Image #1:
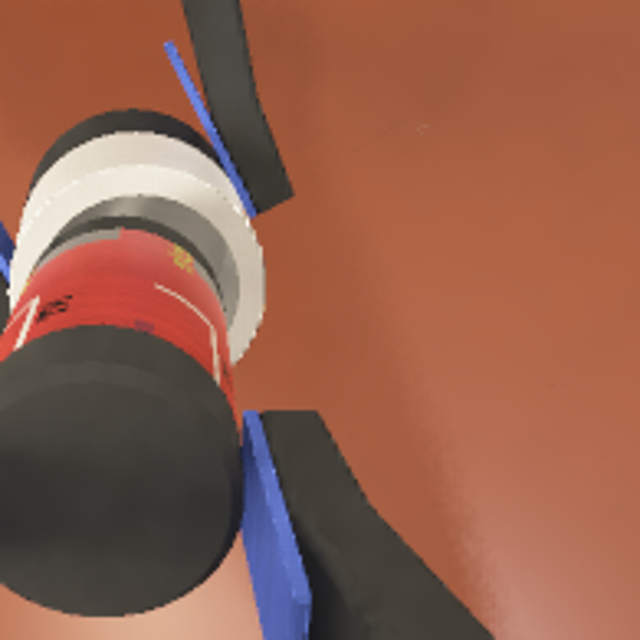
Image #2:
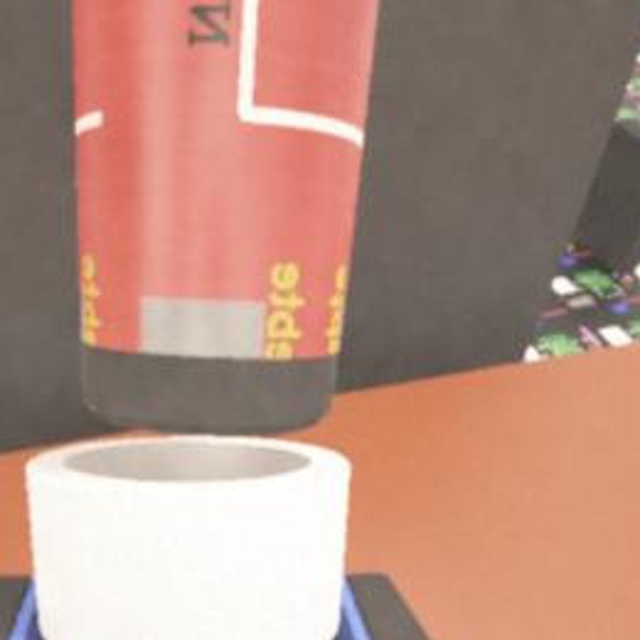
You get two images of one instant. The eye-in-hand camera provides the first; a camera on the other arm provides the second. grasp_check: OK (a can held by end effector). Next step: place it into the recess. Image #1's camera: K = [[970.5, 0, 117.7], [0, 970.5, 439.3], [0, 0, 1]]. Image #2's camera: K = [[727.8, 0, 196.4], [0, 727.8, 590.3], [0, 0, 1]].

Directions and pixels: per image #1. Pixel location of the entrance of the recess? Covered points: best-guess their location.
(138, 295)

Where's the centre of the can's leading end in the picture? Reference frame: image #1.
(123, 312)

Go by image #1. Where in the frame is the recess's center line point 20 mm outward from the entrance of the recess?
(141, 332)

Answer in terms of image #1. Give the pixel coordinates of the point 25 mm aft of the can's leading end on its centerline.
(116, 358)

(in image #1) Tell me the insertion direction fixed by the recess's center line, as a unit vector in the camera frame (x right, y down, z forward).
[-0.02, -0.50, 0.86]

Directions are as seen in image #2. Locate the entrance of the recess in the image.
(188, 458)

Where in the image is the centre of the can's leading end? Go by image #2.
(207, 413)

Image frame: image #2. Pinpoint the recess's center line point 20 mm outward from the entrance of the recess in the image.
(187, 341)

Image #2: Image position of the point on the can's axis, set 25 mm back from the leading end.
(213, 255)

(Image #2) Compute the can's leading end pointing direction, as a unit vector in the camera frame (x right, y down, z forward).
[-0.04, 0.91, 0.41]

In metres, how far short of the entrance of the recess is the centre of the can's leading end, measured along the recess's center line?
0.0080 m

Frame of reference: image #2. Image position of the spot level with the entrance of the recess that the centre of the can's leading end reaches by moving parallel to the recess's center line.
(206, 459)

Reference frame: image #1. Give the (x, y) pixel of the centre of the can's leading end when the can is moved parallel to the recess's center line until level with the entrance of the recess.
(122, 298)

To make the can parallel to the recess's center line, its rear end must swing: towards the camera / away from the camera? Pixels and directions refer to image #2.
away

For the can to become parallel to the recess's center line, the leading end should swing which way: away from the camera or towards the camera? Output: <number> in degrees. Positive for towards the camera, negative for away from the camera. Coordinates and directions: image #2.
4

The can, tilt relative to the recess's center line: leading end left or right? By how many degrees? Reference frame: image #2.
2° left

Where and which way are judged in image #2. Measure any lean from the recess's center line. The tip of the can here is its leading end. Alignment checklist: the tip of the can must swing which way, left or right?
right

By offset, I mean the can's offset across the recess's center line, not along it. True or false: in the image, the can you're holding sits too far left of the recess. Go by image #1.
True
